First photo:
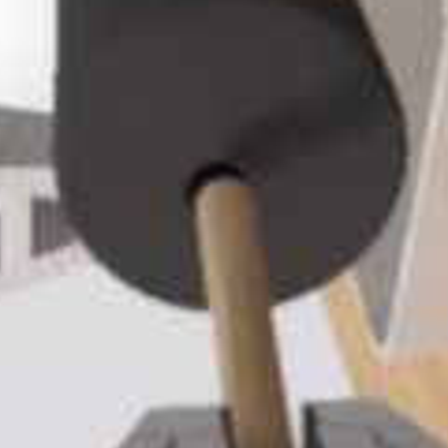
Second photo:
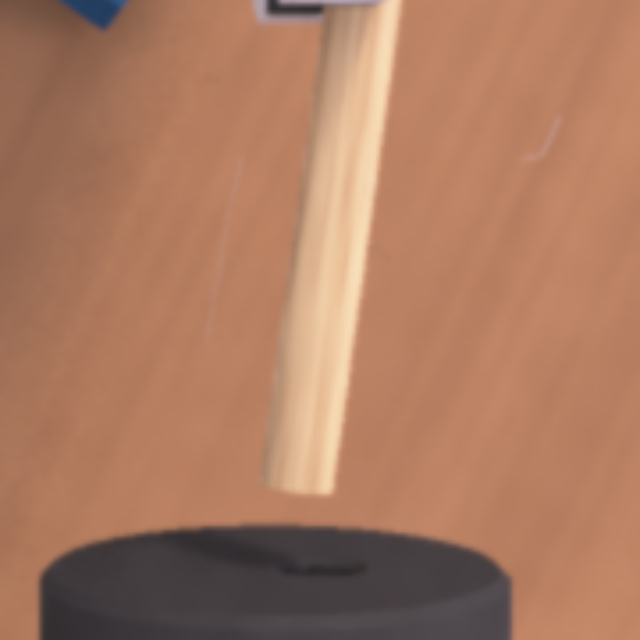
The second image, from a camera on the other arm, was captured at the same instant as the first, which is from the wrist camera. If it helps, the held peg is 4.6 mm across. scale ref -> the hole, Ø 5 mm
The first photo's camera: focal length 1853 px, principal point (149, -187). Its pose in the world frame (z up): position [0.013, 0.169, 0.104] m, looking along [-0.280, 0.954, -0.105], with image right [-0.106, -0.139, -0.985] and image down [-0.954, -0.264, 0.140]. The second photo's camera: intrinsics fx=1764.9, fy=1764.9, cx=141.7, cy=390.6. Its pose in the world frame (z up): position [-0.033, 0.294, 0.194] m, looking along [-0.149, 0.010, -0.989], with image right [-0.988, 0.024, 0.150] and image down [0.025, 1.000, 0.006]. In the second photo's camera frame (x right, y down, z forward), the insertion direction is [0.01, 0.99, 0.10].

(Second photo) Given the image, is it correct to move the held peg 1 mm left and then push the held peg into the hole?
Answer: No. That move goes the wrong way. Swing the held peg's rear end 8° left, pivoting on its tip. Shift the held peg 1 mm right. Then slide it straight in.
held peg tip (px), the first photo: (225, 203)
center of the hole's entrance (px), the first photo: (219, 190)
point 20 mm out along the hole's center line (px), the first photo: (242, 321)
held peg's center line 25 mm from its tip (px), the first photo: (258, 425)
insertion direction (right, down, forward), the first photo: [-0.05, -0.28, 0.96]
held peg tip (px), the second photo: (295, 487)
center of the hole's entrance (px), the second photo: (319, 567)
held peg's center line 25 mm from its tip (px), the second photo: (351, 83)
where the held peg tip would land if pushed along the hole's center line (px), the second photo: (295, 567)
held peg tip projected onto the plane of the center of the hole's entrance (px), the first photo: (220, 174)
